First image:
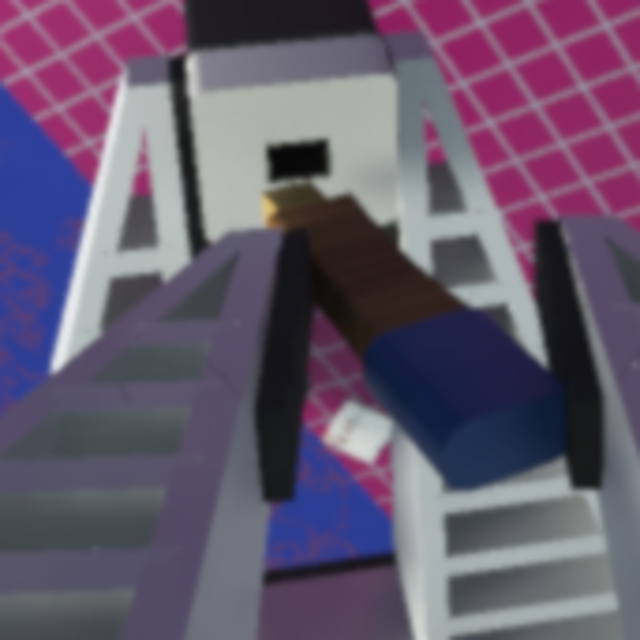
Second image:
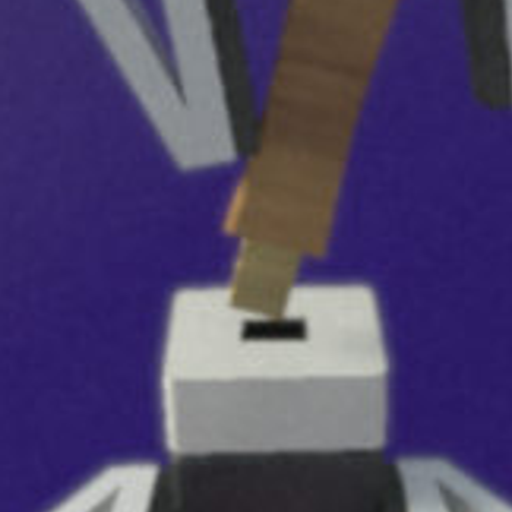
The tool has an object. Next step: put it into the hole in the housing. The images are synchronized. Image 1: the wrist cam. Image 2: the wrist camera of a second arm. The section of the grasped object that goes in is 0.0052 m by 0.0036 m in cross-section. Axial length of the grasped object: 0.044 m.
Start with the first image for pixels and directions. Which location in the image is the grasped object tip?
(286, 201)

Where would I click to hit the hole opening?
(298, 160)

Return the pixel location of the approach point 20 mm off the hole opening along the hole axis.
(323, 288)

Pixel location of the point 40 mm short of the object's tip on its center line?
(484, 410)

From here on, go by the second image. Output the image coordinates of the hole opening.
(274, 329)

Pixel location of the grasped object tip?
(255, 308)

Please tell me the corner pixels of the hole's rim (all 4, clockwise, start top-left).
(243, 320), (304, 318), (306, 339), (243, 340)

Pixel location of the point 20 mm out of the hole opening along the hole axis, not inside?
(269, 128)

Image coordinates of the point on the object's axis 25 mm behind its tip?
(330, 41)

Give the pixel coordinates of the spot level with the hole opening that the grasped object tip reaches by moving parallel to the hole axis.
(256, 341)

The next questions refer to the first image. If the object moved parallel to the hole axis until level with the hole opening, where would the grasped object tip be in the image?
(283, 181)

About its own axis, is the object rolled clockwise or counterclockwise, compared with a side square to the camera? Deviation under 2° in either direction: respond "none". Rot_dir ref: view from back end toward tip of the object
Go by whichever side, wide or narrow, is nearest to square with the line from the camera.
Clockwise

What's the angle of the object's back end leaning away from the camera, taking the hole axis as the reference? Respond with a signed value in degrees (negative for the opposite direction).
-9

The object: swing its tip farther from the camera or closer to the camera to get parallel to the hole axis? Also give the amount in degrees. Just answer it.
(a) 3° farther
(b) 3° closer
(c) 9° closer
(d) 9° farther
c

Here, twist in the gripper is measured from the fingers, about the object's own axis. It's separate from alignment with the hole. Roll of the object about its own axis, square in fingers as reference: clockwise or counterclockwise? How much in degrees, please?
0°

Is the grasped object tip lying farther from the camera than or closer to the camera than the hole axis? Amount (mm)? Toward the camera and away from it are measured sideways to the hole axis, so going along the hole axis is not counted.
Farther, 2.1 mm

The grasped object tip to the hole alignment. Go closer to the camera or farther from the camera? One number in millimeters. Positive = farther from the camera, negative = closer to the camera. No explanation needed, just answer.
-2.1
